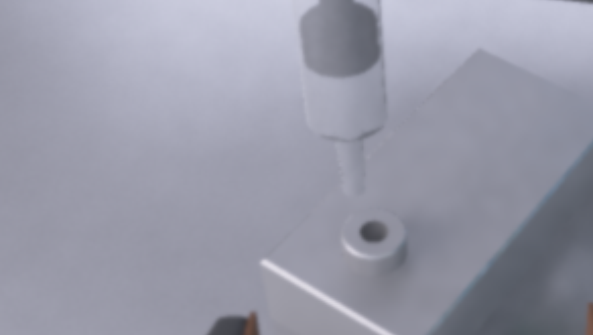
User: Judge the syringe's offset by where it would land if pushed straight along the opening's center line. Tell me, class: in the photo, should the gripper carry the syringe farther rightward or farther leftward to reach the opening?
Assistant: It should carry it farther rightward.
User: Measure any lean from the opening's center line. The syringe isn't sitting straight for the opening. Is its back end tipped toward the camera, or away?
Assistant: Away
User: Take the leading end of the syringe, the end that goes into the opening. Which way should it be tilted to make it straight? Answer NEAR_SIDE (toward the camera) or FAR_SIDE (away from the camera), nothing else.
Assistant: FAR_SIDE
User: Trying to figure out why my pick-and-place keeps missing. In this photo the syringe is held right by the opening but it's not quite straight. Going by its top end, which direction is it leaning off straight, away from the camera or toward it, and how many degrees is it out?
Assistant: Away from the camera, 6°
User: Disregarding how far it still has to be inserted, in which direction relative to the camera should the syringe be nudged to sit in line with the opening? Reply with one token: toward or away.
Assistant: toward
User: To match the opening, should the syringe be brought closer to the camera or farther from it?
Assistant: Closer
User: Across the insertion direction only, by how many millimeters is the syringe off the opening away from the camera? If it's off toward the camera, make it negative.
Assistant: +2 mm
